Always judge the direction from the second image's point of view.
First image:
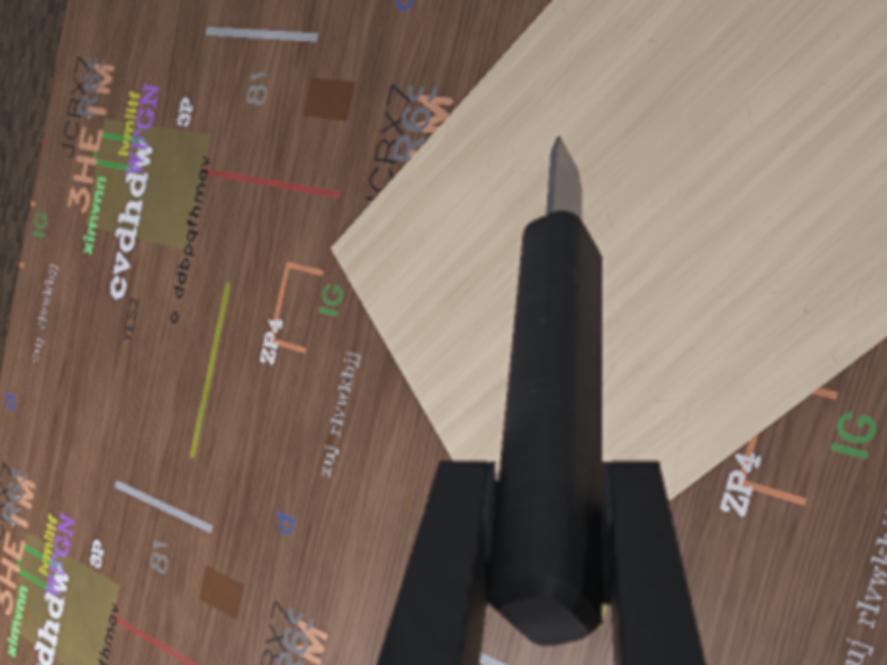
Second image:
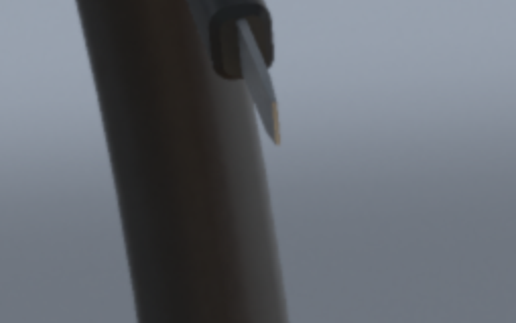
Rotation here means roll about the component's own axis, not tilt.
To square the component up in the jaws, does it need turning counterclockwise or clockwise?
Counterclockwise
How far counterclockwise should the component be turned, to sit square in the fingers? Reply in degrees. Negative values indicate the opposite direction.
27
